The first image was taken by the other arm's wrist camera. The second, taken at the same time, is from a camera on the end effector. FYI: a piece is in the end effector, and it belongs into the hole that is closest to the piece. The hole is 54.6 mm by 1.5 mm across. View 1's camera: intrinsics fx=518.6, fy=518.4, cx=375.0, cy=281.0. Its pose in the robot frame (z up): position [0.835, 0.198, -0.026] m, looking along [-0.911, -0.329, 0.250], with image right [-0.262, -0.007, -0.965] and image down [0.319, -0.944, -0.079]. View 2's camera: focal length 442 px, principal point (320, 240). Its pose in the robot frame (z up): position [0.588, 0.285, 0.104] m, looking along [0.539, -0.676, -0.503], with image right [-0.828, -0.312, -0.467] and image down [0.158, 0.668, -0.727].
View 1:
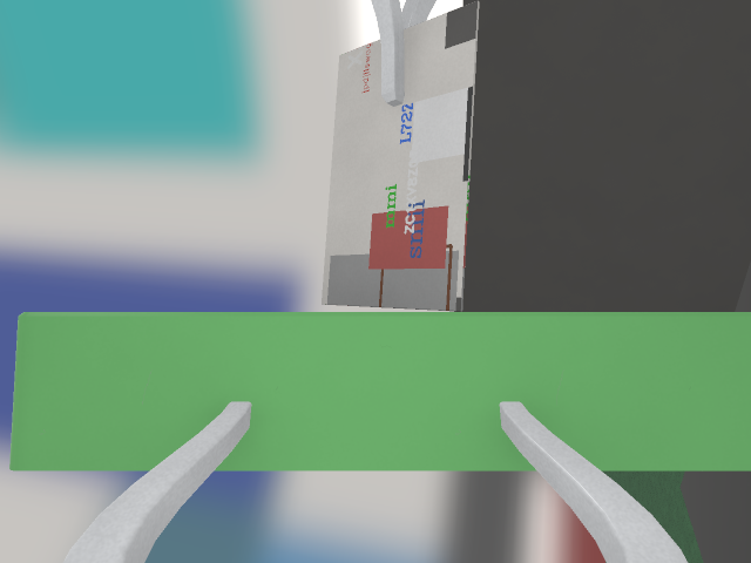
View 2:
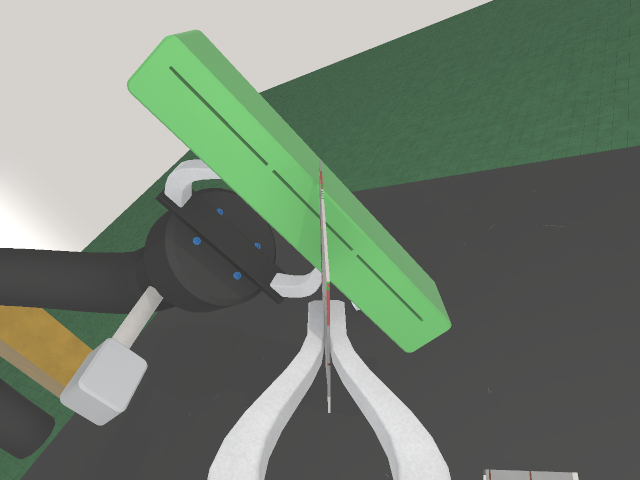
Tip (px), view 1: (384, 307)
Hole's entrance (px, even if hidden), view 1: (375, 313)
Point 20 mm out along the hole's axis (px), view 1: (375, 246)
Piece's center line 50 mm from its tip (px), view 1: (394, 144)
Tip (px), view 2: (321, 215)
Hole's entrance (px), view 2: (314, 212)
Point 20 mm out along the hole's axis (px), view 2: (313, 232)
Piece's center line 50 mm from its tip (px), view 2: (324, 281)
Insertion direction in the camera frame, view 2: [0.01, -0.48, 0.88]
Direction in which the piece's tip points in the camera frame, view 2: [-0.02, -0.53, 0.85]
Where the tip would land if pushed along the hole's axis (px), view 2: (321, 213)
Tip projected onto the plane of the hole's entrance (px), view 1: (384, 313)

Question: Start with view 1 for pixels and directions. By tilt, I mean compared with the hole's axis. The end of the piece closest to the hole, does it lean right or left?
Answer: It leans left.

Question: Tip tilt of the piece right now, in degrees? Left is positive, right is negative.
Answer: +4°

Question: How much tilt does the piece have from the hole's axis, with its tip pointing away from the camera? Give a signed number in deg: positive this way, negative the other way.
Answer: 1

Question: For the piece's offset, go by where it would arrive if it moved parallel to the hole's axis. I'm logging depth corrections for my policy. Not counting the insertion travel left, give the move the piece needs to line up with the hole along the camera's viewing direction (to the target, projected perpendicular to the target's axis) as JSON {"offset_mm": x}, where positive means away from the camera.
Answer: {"offset_mm": -2}

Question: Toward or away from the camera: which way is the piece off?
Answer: Away from the camera

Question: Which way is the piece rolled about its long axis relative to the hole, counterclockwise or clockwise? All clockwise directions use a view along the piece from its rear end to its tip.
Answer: Clockwise

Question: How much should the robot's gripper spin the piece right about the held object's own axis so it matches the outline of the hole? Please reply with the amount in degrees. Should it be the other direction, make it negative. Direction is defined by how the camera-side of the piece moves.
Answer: 41

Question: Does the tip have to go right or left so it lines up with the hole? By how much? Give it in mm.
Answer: Left, 3 mm

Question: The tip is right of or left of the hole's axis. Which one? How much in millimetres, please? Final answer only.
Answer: Right, 3 mm

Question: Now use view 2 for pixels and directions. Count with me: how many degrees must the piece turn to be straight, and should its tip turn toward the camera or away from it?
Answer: 3 degrees, away from the camera.

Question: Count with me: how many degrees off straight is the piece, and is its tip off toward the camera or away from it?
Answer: 3 degrees, toward the camera.
